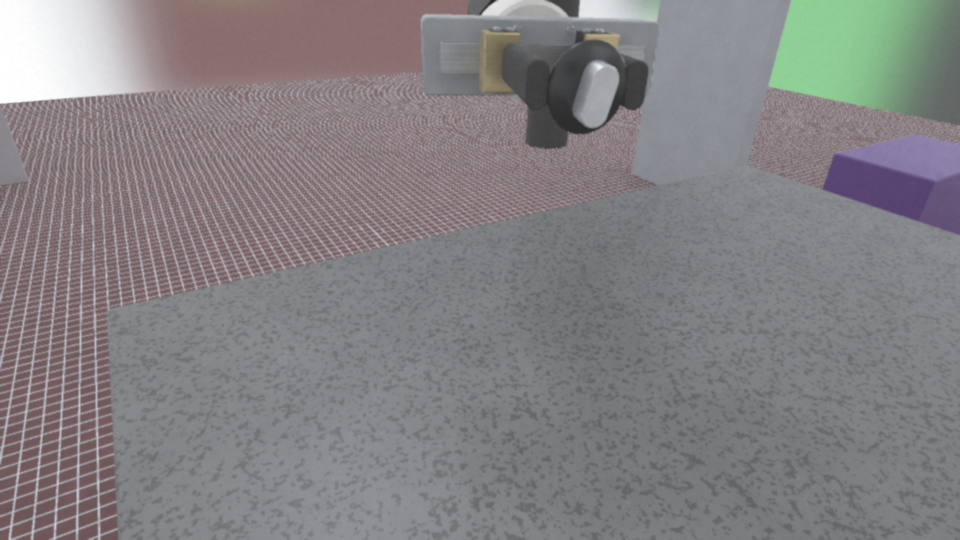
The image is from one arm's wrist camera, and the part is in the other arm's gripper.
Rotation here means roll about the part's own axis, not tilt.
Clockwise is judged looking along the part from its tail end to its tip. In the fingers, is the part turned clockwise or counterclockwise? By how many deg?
Counterclockwise, 12°
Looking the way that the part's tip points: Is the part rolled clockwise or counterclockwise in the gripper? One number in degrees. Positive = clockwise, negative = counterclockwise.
-12
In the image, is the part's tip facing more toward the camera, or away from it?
Toward
